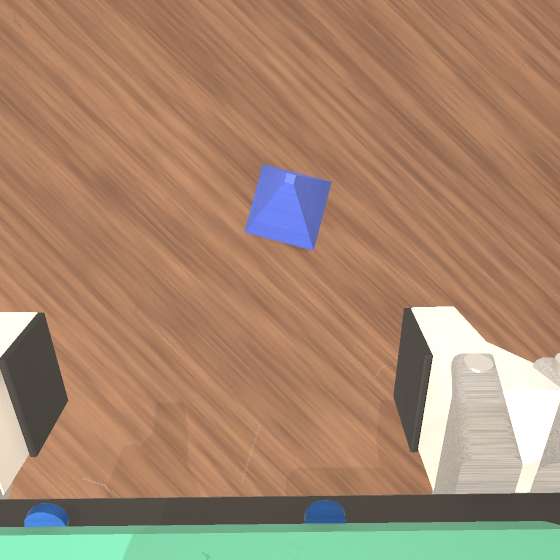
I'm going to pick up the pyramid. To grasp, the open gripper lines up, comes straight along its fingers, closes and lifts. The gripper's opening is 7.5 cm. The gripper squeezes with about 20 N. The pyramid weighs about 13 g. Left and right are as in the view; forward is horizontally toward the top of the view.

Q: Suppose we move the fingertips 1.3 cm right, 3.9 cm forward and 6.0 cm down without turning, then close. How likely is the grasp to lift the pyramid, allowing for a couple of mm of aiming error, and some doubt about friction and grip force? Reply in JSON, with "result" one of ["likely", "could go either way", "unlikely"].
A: {"result": "could go either way"}
